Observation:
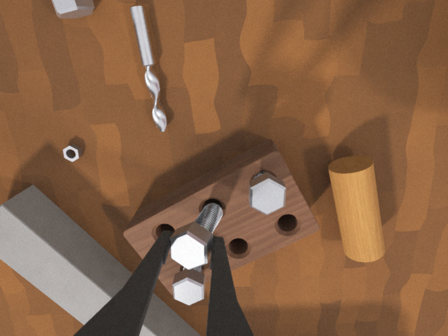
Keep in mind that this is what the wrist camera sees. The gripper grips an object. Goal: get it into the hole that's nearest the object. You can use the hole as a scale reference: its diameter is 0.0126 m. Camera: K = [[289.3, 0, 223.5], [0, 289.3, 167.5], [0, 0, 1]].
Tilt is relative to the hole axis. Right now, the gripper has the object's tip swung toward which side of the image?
Right

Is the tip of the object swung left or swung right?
It's swung right.

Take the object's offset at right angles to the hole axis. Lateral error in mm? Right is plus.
1.0 mm

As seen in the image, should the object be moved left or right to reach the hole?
Left

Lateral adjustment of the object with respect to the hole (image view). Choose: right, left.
Left
